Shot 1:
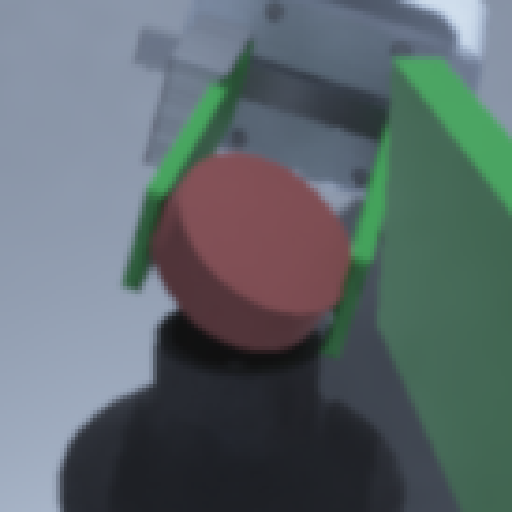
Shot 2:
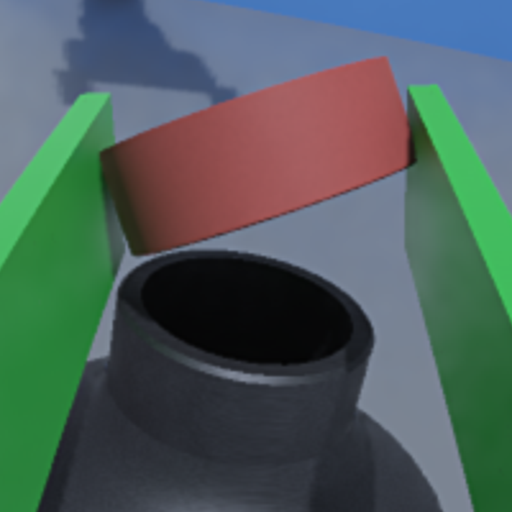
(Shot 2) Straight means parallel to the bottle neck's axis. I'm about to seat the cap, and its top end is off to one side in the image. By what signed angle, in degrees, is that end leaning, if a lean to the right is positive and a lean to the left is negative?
-31°
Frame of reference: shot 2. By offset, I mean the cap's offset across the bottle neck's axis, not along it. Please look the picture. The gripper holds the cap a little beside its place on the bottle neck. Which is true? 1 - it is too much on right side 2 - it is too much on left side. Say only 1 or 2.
1
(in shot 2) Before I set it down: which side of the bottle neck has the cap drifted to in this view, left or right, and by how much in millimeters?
Right, 0.9 millimeters
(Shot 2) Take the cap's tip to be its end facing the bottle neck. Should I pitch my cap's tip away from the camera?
Yes.
